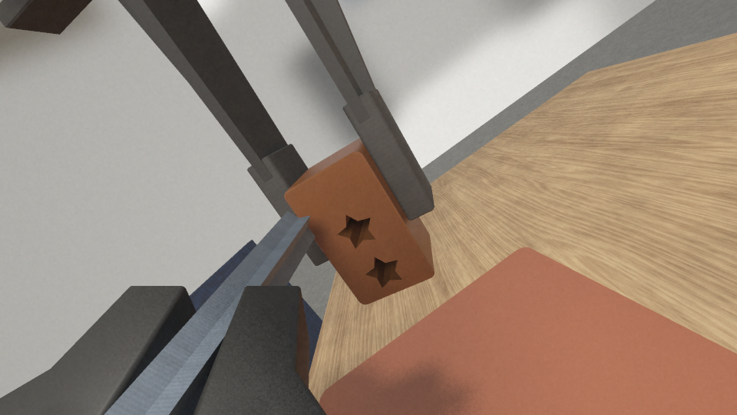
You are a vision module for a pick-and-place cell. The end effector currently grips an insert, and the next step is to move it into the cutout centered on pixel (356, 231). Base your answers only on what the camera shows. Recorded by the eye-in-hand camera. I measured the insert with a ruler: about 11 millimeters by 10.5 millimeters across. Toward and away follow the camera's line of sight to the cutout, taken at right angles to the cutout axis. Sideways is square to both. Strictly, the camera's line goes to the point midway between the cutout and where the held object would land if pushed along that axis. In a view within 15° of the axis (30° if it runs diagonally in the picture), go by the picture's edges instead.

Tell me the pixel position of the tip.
(298, 227)
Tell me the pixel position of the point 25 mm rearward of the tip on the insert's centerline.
(262, 275)
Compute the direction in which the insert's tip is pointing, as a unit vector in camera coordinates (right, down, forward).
[0.12, -0.38, 0.92]
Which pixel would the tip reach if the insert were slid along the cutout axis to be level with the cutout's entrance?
(305, 215)
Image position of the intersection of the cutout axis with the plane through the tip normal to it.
(352, 243)
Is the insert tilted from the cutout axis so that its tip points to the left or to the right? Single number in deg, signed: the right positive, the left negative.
1
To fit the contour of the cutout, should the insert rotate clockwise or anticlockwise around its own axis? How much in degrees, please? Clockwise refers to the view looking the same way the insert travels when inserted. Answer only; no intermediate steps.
anticlockwise, 4 degrees
